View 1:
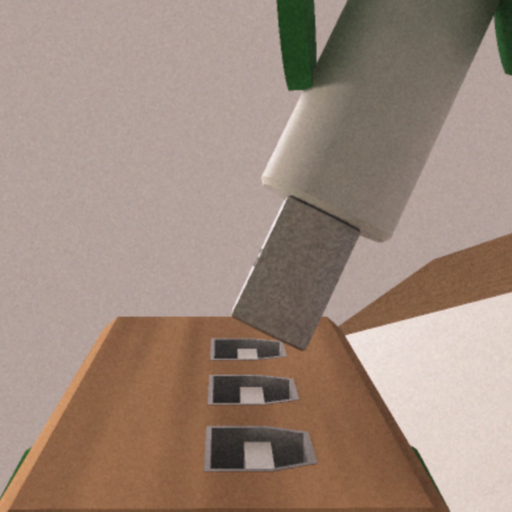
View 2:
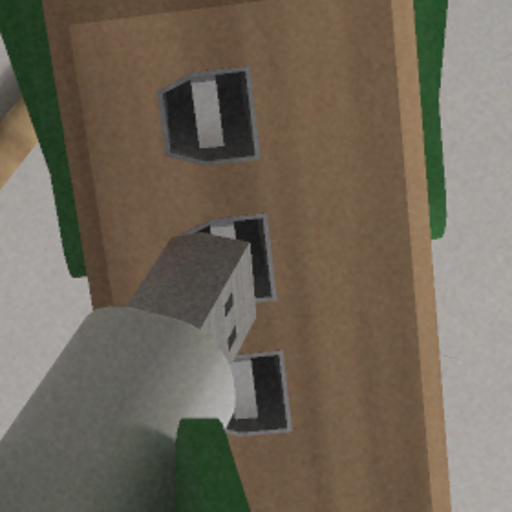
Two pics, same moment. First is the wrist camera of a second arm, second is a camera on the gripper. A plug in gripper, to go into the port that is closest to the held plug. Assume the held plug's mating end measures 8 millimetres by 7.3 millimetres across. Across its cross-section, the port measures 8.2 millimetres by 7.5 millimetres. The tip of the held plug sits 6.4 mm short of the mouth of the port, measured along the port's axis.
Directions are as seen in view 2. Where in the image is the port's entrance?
(226, 261)
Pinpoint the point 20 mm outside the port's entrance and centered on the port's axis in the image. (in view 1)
(252, 180)
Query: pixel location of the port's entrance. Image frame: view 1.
(252, 389)
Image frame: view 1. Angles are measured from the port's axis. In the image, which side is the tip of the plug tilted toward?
Left
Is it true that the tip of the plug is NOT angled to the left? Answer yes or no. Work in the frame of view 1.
no
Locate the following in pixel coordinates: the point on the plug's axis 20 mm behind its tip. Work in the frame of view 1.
(358, 137)
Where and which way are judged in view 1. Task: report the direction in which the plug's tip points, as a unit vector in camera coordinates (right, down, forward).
[-0.44, 0.89, -0.11]
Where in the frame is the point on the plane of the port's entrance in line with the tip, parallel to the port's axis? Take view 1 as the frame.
(266, 399)
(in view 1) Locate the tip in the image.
(266, 331)
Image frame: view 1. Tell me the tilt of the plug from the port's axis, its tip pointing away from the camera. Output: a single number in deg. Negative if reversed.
-9
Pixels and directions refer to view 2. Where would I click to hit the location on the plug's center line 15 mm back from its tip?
(143, 389)
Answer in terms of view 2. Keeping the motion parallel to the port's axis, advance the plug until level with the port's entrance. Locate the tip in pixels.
(209, 233)
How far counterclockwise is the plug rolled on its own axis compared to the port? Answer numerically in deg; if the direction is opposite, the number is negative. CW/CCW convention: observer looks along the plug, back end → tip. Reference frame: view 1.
-3
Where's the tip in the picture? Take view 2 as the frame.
(214, 269)
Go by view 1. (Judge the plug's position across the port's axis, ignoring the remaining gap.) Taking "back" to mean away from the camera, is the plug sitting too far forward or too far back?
too far forward
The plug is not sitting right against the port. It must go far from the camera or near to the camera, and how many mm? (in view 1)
Far from the camera, by 3 mm.
